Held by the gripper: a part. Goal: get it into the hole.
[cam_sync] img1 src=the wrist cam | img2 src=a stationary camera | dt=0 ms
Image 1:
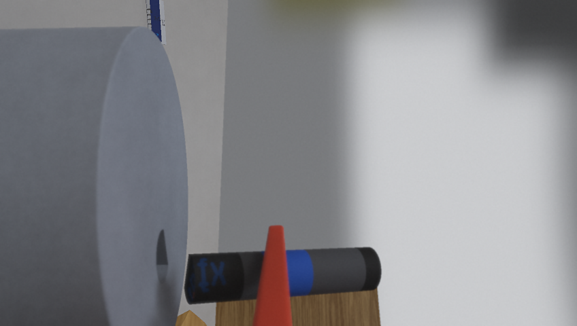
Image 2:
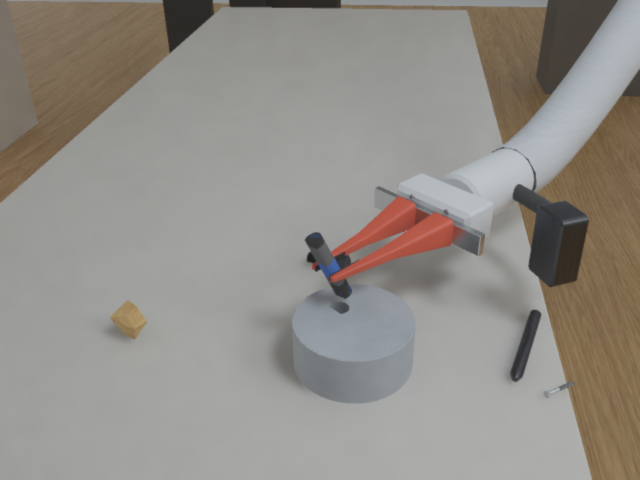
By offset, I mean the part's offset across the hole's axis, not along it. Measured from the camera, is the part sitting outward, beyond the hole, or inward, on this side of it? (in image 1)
Inward
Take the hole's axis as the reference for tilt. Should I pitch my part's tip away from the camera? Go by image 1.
Yes.
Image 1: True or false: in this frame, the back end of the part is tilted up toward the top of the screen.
True
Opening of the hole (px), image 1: (162,256)
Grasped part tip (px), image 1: (189,279)
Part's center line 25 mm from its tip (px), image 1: (280,273)
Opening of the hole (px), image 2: (339,307)
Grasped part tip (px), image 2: (343,293)
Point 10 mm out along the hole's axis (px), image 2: (339,296)
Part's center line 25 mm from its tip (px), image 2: (329,268)
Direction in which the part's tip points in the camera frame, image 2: [0.41, 0.73, 0.55]
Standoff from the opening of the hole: 7.8 mm
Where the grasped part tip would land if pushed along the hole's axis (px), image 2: (343,302)
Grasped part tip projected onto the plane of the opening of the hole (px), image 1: (158,279)
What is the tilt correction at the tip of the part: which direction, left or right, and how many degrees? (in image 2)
Left, 23°
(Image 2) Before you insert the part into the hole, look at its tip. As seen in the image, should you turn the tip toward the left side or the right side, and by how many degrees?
The left side, 23 degrees
